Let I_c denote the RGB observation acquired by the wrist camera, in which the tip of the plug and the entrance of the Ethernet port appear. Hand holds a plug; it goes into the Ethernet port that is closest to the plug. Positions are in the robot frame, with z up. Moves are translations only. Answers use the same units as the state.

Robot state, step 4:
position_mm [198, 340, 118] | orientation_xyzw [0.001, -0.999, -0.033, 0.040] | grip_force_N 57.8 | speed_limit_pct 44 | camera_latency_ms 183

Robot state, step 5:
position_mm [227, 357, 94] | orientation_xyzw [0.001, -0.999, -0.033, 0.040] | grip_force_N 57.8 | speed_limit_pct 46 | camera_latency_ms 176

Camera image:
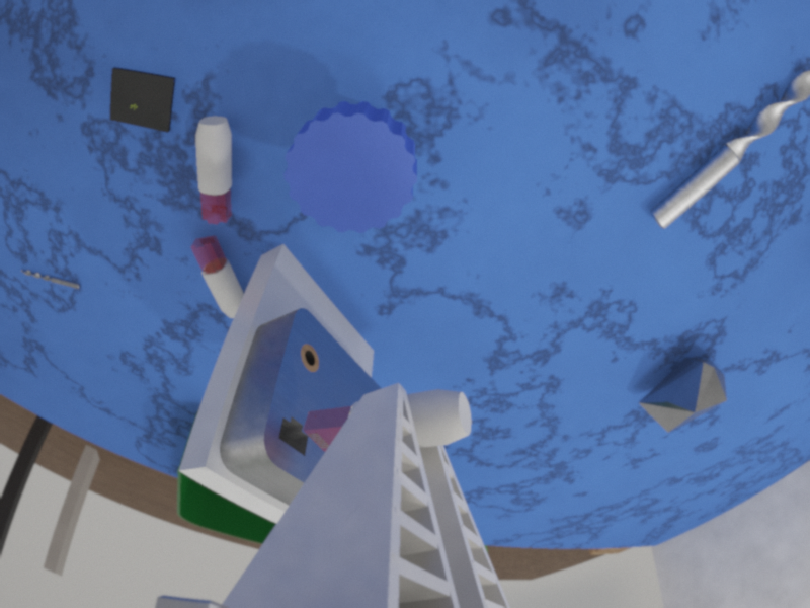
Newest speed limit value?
46%
